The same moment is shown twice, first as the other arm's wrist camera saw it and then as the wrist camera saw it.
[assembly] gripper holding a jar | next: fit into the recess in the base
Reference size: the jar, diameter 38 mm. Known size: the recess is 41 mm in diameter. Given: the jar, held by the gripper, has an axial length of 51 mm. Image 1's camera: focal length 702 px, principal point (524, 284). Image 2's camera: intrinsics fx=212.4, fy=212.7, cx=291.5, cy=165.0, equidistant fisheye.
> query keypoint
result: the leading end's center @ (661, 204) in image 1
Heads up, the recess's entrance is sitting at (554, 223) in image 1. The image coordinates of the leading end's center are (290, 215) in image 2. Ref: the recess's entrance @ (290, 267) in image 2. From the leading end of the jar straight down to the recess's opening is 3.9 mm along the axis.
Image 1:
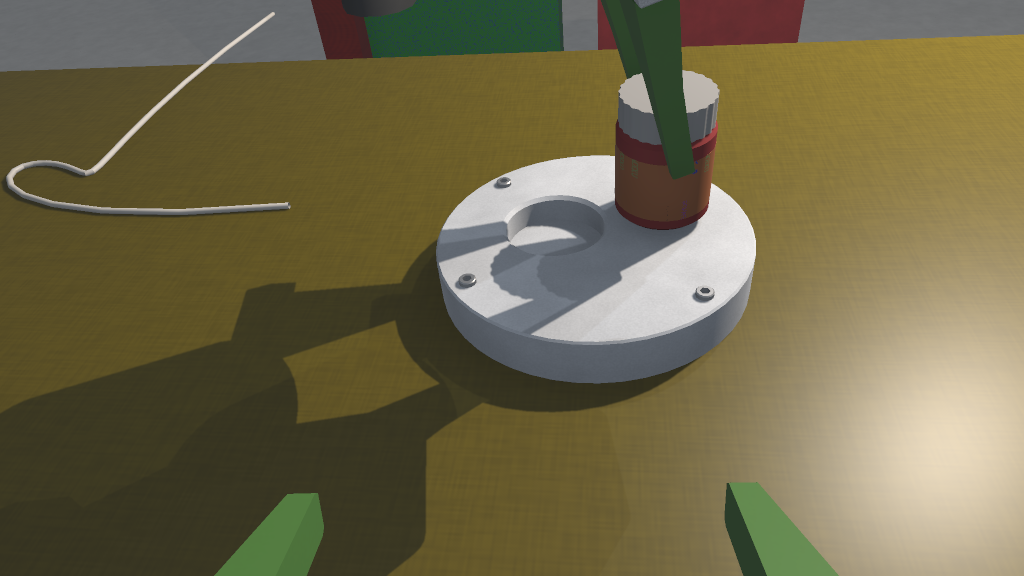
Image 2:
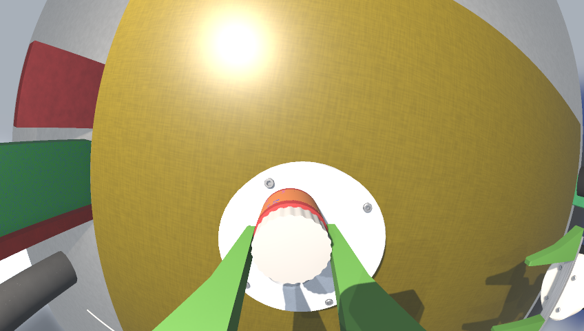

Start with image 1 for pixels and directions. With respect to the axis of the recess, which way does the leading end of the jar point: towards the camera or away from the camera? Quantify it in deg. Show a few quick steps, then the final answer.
If it were straight, the jar would be seen about 57° from end-on
It's seen about 54° from end-on
Its rear end leans 57 - 54 = 3° towards the camera, so its leading end points away from the camera
So: away, 3°
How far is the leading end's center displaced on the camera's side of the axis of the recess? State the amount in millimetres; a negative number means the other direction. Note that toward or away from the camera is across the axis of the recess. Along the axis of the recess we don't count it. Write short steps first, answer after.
Image 1: leading end at (661, 204), recess at (554, 223)
Image 2: leading end at (290, 215), recess at (290, 267)
Let g be the gap along the axis, d the offset away from image 1's camera, and s the offset to the right in image 1
s ≈ 43.6 mm
In image 1 it looks 5.0 mm out along the axis: 0.82 g + 0.57 d - 0.05 s = 5.0
In image 2 it looks -1.8 mm across the axis (right is positive): -0.99 d + 0.12 s = -1.8
Solving: g = 3.8 mm, d = 7.1 mm
So: -7.1
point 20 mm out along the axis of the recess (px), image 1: (552, 182)
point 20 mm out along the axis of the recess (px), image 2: (289, 283)
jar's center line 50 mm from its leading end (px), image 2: (291, 251)
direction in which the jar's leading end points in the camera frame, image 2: [-0.02, -0.11, 0.99]
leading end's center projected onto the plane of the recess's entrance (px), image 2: (290, 213)
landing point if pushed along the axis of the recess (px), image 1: (660, 212)
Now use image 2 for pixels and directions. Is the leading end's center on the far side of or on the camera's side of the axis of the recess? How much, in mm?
camera's side, 44.1 mm
